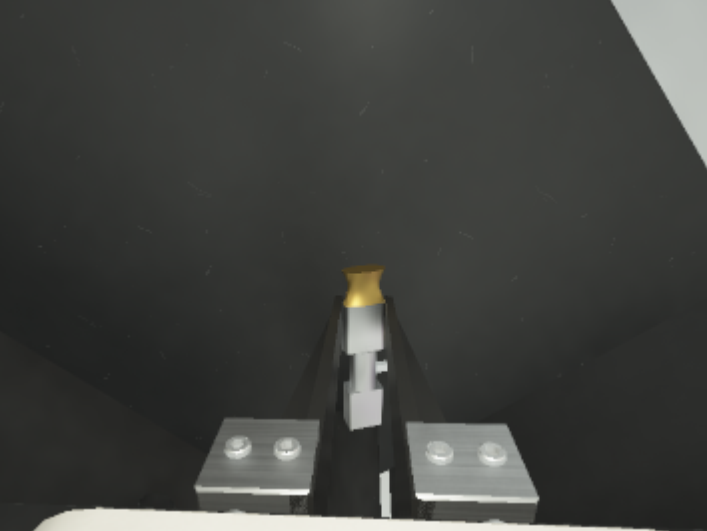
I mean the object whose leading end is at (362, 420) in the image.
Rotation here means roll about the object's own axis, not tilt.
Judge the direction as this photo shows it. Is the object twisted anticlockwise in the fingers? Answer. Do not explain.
yes
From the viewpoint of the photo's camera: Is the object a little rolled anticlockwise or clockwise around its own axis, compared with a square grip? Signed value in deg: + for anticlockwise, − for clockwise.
+18
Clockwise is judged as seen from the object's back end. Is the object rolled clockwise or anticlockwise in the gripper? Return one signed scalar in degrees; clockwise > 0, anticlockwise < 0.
-18
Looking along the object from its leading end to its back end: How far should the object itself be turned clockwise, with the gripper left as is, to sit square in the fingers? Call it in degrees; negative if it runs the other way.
-18
